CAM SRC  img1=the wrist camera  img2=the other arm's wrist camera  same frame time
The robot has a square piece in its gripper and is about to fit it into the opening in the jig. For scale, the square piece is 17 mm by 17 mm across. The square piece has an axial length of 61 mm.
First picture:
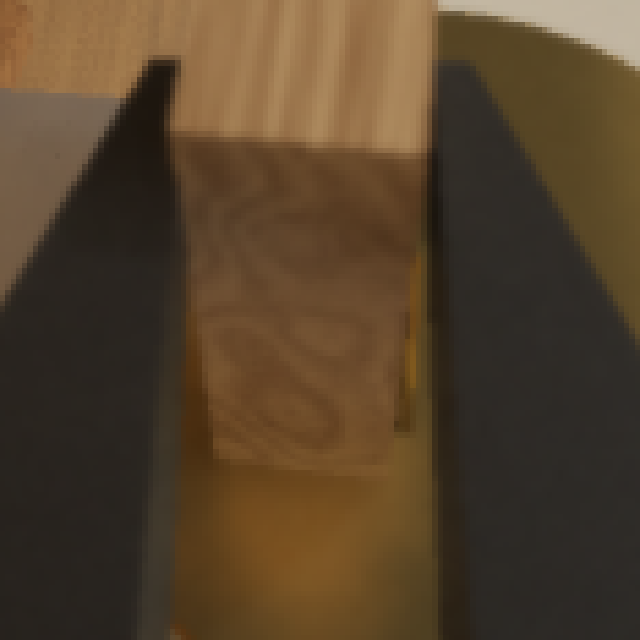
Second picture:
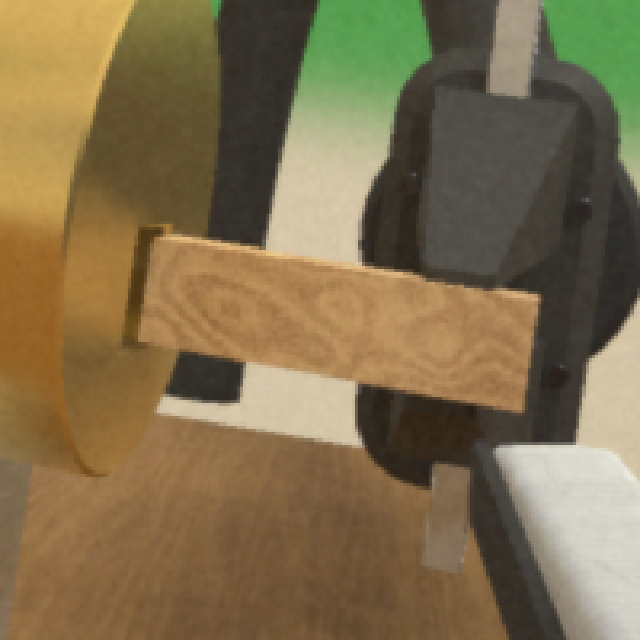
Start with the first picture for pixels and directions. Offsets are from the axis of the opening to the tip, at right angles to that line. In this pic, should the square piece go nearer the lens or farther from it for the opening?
Farther
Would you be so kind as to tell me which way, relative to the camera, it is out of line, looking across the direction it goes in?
Toward the camera
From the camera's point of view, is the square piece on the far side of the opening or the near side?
The near side
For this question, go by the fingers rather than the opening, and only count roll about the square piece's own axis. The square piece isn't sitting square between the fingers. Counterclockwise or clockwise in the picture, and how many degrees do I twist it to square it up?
Counterclockwise, 5°
